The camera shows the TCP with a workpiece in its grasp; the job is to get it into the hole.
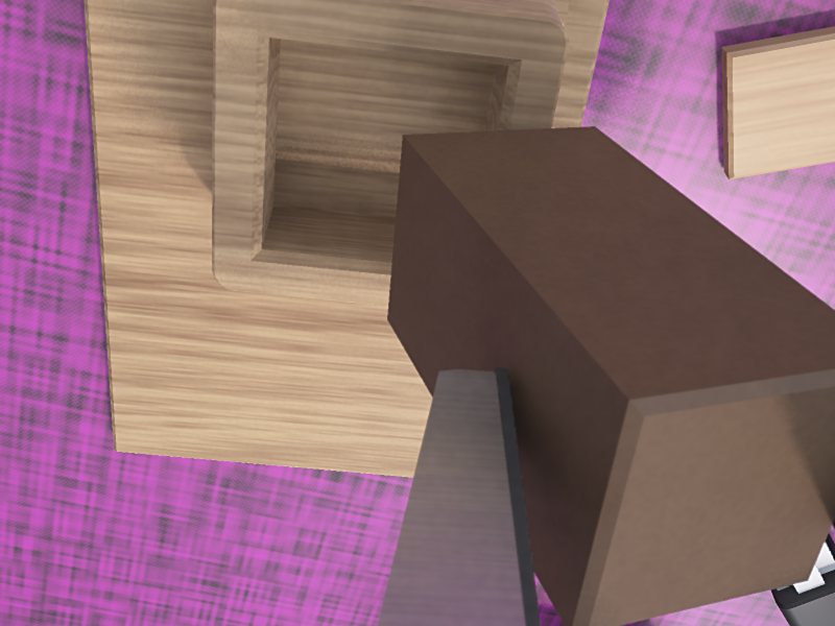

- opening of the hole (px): (378, 166)
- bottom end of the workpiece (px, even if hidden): (486, 221)
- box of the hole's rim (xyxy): [260, 40, 510, 275]
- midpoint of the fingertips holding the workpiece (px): (655, 407)
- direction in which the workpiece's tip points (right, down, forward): [-0.33, -0.52, 0.79]
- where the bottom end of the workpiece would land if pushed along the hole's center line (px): (483, 200)
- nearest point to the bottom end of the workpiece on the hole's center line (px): (376, 186)
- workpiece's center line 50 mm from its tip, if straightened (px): (525, 510)
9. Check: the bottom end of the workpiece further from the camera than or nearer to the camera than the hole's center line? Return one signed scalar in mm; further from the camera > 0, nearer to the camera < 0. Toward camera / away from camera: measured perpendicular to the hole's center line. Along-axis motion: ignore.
5
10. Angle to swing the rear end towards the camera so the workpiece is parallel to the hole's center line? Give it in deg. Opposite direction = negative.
1
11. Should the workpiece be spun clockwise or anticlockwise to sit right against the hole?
clockwise
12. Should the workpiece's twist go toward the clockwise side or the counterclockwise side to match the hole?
clockwise
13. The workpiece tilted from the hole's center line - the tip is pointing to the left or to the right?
left
